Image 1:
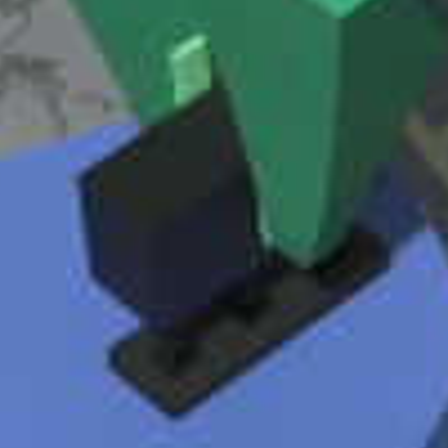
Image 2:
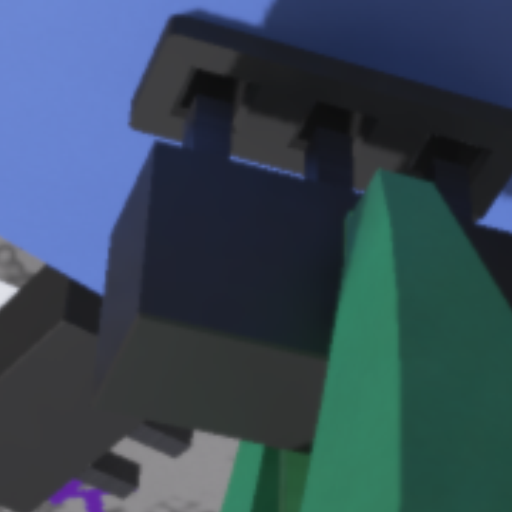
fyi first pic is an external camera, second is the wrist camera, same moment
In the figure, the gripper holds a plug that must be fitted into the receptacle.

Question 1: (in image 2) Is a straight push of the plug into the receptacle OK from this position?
Yes. It's lined up and straight, so guide it straight in.

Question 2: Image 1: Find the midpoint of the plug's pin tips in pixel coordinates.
(244, 291)

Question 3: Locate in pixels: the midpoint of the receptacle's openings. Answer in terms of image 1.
(249, 300)

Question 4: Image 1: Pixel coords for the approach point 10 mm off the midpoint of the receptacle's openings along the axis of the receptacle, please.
(244, 246)

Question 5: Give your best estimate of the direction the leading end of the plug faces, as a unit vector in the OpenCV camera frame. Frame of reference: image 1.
[0.04, 0.62, 0.78]

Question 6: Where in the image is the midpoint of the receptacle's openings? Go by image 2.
(332, 132)

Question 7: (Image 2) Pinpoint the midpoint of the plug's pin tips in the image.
(328, 143)

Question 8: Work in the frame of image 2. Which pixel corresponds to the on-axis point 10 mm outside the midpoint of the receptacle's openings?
(333, 211)

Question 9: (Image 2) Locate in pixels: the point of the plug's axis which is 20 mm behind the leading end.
(330, 314)

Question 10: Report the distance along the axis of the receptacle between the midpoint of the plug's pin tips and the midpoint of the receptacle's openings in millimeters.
1.8 mm

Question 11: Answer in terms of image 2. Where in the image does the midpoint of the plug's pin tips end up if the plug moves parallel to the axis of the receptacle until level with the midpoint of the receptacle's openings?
(328, 129)

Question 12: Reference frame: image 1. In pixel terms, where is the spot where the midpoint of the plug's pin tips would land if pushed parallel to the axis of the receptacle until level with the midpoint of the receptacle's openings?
(245, 301)
